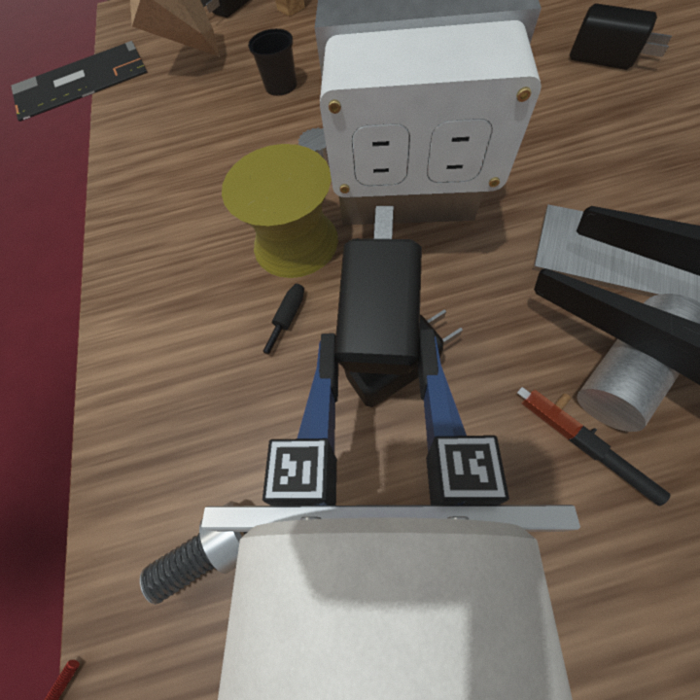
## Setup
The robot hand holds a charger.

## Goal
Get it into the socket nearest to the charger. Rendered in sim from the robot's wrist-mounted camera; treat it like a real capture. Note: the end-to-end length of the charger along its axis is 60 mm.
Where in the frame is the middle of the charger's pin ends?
(384, 216)

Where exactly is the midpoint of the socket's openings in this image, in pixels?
(380, 157)

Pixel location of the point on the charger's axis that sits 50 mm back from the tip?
(377, 340)

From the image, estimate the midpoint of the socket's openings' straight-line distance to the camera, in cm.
17.3 cm

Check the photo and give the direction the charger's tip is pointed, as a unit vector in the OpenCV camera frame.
[0.07, -0.97, 0.24]

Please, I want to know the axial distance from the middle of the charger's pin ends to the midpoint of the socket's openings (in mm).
30.1 mm

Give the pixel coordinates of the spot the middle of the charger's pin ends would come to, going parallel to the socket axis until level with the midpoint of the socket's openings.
(384, 161)

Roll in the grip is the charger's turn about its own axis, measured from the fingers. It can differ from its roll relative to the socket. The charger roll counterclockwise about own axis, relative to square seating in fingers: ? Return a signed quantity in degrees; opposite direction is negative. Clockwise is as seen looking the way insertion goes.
+1

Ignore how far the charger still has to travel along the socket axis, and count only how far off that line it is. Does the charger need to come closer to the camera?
Yes.

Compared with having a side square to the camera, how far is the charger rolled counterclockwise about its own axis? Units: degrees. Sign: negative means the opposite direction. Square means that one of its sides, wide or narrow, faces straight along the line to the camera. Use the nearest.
+2

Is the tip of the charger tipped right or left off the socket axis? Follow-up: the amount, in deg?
right, 3°

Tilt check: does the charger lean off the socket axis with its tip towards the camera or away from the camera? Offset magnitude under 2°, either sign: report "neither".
towards

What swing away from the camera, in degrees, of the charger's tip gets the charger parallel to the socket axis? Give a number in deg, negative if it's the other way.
+10

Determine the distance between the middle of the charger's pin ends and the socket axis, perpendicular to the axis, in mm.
2.5 mm
